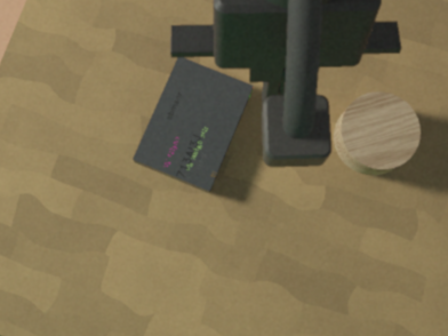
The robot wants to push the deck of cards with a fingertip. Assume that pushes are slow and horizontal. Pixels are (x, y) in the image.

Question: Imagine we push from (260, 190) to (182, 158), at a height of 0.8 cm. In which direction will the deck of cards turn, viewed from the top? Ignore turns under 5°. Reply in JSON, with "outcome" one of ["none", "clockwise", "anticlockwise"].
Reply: {"outcome": "clockwise"}
